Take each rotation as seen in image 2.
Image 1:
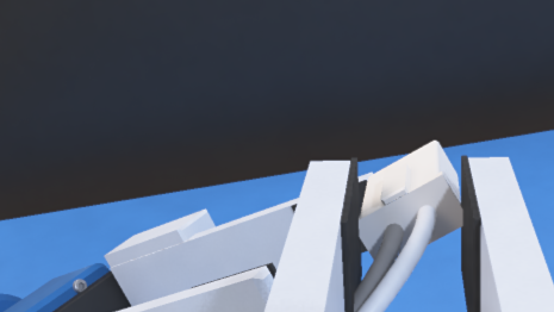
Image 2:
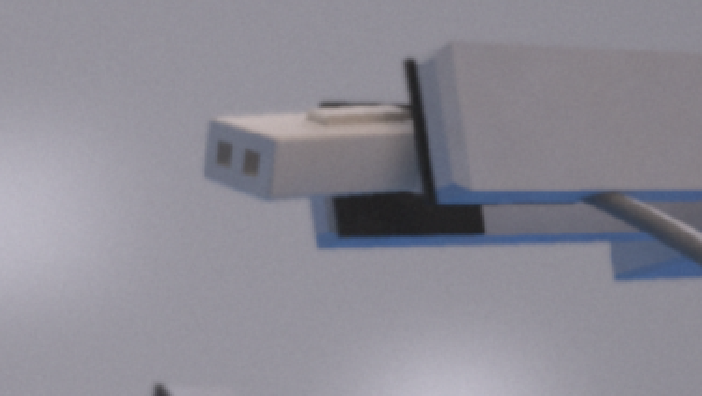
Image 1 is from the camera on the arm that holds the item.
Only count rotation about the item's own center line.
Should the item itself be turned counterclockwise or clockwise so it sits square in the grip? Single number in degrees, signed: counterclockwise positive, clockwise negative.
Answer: 29
